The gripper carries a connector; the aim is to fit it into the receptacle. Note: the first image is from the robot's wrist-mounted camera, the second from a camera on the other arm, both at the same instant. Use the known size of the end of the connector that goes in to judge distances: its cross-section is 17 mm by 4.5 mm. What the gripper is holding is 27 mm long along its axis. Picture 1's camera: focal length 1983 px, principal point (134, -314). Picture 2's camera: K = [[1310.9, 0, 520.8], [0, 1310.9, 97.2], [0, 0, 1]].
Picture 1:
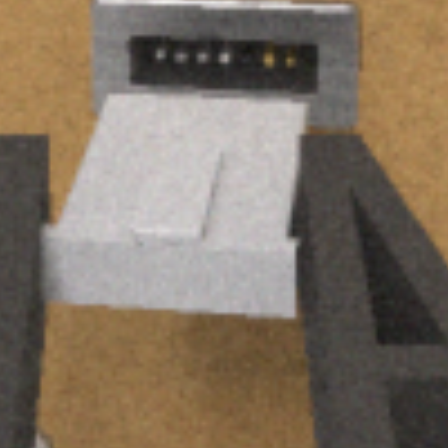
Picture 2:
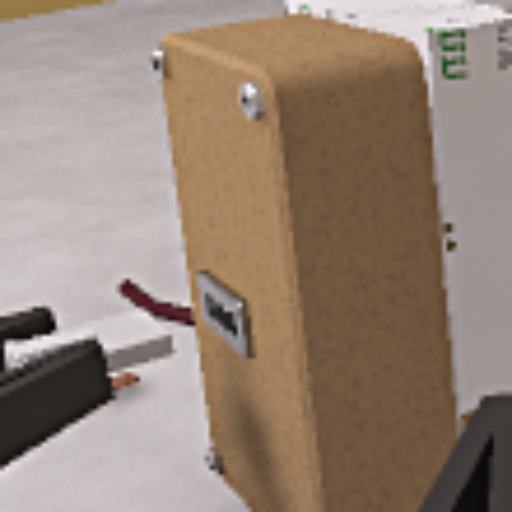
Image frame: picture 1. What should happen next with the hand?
It's lined up and straight, so push it straight in.
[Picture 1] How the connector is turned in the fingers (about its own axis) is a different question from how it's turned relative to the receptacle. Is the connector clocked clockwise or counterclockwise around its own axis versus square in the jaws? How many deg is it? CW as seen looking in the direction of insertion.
0°
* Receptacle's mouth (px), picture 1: (223, 64)
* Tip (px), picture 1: (207, 121)
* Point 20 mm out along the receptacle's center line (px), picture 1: (199, 158)
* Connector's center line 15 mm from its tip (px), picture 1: (186, 200)
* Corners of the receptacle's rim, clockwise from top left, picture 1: (128, 35), (319, 43), (318, 94), (129, 85)
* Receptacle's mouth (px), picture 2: (220, 314)
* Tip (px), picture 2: (159, 331)
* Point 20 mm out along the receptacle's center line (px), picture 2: (122, 341)
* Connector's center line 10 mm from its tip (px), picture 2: (108, 345)
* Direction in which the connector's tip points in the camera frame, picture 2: [0.84, -0.18, 0.52]
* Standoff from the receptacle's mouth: 13 mm
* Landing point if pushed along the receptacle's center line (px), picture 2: (220, 313)
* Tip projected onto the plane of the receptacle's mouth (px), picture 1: (221, 64)
